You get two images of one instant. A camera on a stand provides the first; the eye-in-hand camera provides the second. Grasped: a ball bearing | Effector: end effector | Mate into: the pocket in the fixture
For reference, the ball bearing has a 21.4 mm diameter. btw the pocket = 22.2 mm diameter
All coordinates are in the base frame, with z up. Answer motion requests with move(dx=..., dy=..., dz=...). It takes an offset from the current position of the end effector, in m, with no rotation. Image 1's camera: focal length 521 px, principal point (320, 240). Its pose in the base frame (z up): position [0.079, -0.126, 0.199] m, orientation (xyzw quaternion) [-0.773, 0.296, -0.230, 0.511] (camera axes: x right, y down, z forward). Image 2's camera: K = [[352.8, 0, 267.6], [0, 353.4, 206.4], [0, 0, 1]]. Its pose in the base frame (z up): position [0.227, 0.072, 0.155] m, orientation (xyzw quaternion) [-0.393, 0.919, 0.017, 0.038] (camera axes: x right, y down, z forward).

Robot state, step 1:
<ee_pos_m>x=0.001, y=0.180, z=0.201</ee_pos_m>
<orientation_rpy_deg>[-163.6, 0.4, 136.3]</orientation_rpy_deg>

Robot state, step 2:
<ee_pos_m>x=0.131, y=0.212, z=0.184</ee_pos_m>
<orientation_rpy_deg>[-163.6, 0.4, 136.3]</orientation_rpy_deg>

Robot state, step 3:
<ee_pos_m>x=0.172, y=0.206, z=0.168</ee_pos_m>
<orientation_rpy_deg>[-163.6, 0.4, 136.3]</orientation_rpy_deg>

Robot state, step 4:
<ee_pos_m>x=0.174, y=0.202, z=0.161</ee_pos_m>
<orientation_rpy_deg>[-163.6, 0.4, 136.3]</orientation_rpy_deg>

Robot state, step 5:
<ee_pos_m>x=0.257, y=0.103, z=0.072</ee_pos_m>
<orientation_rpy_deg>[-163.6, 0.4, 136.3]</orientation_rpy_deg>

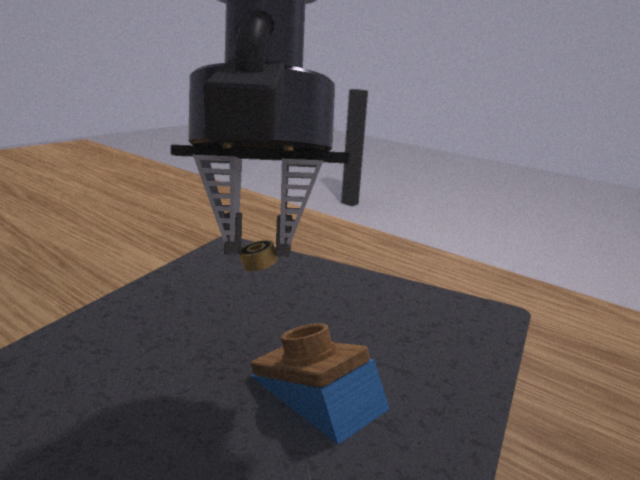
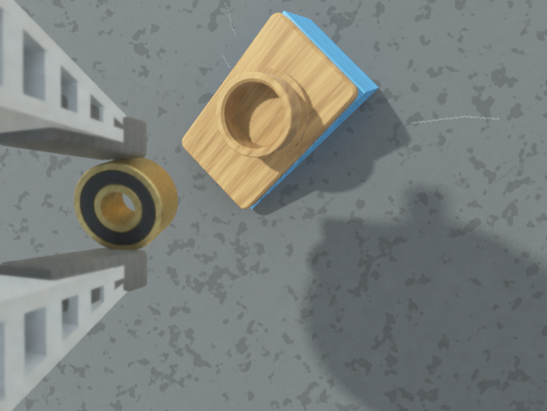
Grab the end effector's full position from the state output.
x=0.257, y=0.103, z=0.072
